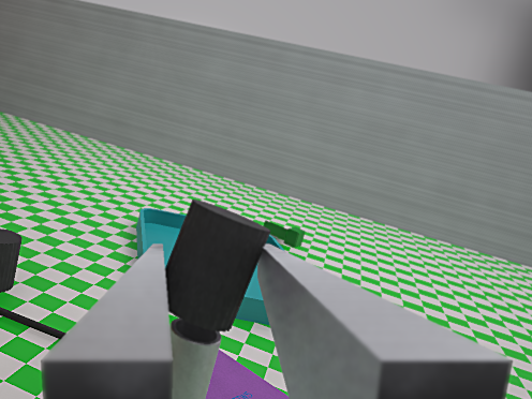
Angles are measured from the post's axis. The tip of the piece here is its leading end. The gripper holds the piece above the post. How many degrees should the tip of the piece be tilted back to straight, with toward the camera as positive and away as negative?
-8.8°
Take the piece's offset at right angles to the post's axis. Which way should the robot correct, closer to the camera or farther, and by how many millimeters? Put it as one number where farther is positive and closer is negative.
-1.4 mm
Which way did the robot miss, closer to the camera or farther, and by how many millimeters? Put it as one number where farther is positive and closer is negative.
+1.4 mm
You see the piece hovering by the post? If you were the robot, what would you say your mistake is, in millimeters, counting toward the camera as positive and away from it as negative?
-1.4 mm
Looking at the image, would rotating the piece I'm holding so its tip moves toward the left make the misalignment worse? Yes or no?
Yes
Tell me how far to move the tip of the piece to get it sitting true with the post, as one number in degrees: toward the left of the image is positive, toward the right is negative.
-7.1°
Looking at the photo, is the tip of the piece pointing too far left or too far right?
It's pointing too far left.
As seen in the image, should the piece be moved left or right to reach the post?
Right
